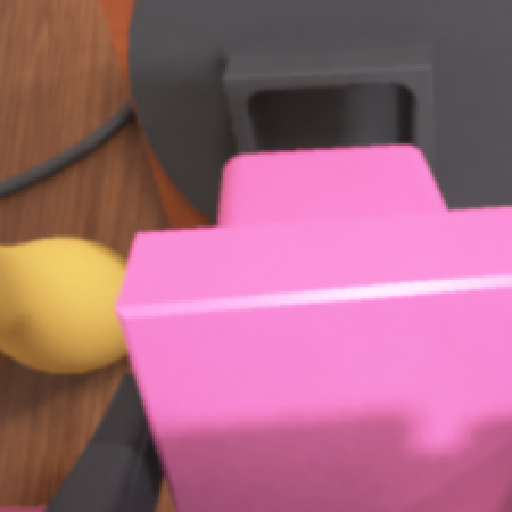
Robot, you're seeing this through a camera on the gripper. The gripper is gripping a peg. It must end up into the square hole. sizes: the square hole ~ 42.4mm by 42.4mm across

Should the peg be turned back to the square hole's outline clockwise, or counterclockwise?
counterclockwise

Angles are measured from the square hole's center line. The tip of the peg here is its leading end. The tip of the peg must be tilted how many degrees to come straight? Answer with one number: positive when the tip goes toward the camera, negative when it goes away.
+6°

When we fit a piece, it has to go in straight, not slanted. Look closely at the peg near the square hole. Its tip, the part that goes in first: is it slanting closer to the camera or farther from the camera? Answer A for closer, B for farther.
B

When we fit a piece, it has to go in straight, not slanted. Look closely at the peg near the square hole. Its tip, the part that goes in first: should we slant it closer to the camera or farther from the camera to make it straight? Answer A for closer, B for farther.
A

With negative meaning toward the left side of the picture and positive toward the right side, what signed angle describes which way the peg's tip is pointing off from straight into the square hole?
-7°

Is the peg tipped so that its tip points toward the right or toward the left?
Its tip points toward the left.

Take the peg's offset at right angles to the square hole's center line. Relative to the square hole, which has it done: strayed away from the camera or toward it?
toward
